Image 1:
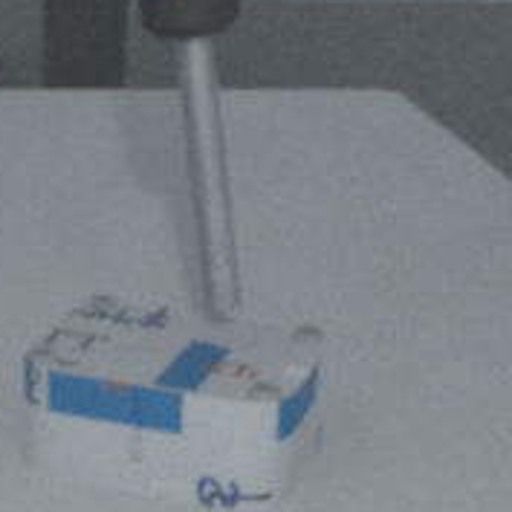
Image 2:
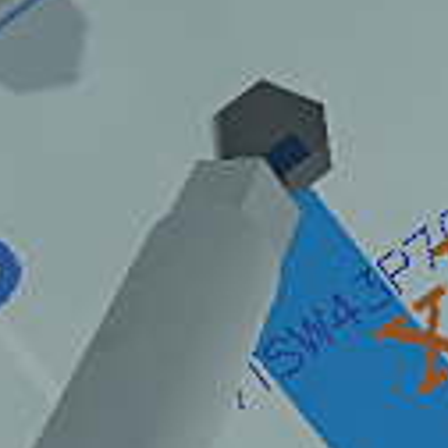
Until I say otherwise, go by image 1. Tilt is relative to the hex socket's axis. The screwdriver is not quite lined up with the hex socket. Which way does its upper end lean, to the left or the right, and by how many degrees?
To the left, 9.2°
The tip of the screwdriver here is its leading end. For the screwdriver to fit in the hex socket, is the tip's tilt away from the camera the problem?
No
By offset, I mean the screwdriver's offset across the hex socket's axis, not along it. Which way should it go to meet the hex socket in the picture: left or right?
Right
